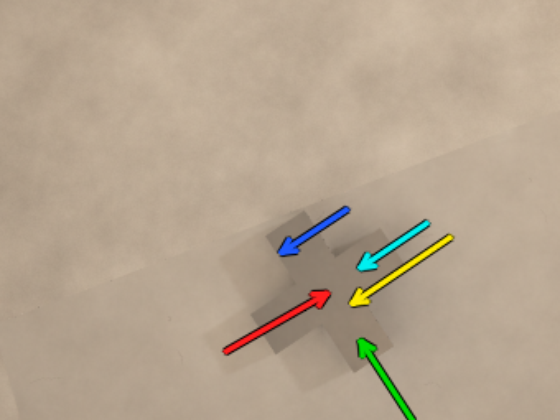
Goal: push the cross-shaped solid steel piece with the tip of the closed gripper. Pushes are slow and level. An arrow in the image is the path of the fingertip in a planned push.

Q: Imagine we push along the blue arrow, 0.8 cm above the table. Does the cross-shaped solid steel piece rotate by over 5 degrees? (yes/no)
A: yes
